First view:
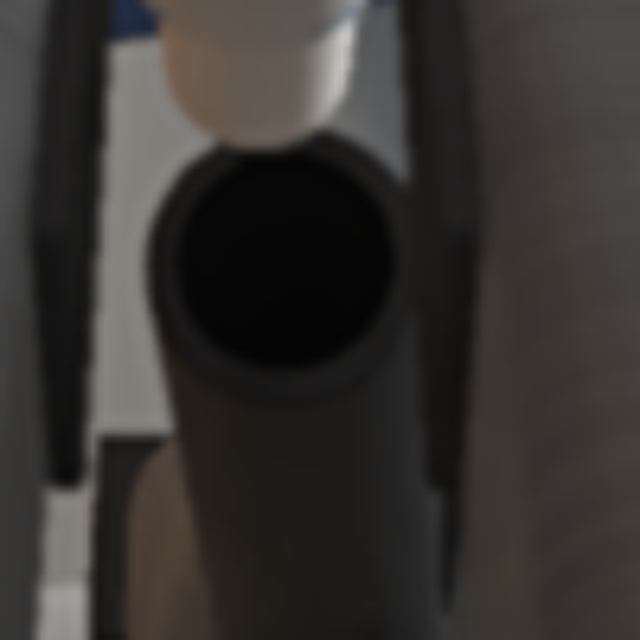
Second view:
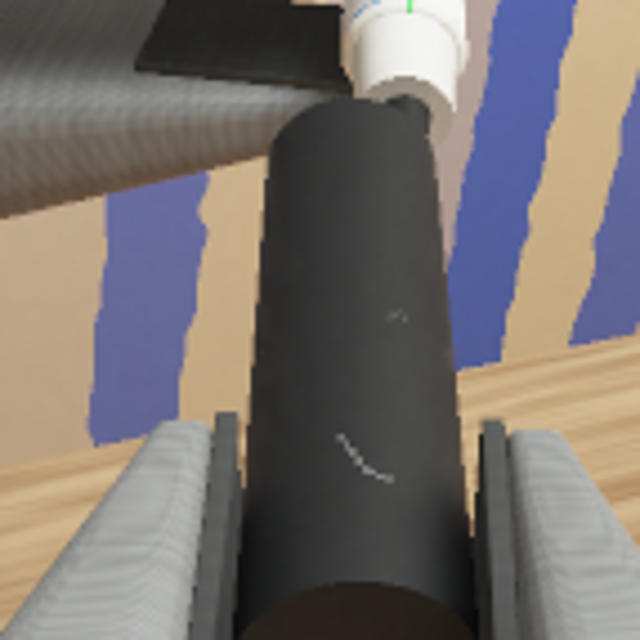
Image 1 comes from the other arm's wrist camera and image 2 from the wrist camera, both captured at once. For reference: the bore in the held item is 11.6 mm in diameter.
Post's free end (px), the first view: (255, 135)
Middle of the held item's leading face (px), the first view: (285, 257)
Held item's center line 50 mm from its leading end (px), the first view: (325, 598)
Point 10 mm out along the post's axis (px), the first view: (255, 227)
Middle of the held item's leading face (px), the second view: (351, 170)
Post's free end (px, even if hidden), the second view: (404, 162)
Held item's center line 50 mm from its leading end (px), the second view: (355, 587)
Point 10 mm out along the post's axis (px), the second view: (404, 228)
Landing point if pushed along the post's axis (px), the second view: (352, 146)
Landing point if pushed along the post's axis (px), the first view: (285, 223)
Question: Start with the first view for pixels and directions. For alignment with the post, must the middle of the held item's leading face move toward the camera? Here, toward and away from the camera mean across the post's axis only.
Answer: No
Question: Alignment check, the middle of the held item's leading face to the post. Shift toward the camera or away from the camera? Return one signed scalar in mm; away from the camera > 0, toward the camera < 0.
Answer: 4.7
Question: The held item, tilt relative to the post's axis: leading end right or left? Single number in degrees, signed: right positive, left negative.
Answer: -3
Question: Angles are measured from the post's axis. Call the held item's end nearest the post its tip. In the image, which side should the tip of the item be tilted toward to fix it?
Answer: Right
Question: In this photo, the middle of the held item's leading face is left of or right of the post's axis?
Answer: Right
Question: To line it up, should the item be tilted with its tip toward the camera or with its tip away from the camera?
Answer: Tilt it 2° with its tip away from the camera.
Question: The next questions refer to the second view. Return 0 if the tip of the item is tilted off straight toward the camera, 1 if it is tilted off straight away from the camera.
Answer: 1
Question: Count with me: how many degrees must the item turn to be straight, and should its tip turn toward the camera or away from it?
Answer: 3 degrees, toward the camera.
